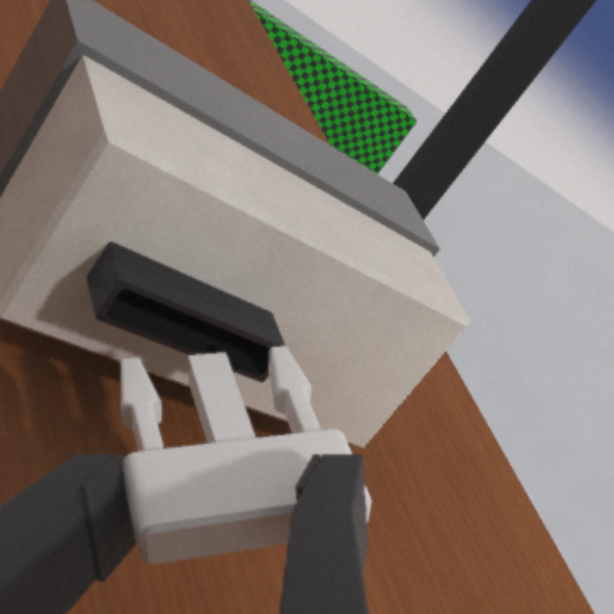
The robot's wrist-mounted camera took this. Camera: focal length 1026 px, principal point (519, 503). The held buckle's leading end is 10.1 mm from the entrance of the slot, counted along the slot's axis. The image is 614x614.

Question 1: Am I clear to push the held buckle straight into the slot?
Not yet. Turn the held buckle 31° clockwise, as seen from its tail end. Then push it straight in.
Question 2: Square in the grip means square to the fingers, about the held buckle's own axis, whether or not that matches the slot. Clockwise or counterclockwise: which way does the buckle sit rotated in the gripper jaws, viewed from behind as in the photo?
Clockwise
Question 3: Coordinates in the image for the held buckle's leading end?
(206, 366)
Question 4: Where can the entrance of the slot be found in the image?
(196, 335)
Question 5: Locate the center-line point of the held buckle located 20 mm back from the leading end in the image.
(229, 435)
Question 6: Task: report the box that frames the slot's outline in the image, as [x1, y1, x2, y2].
[103, 287, 280, 377]
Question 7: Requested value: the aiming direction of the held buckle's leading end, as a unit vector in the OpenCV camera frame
[-0.39, -0.71, 0.58]
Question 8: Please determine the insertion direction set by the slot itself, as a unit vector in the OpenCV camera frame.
[-0.38, -0.70, 0.60]
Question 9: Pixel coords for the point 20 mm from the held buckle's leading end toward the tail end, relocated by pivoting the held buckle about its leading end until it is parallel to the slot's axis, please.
(228, 434)
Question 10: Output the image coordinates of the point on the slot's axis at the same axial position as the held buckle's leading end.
(206, 366)
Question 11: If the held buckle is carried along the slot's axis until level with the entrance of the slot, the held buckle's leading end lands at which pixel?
(196, 334)
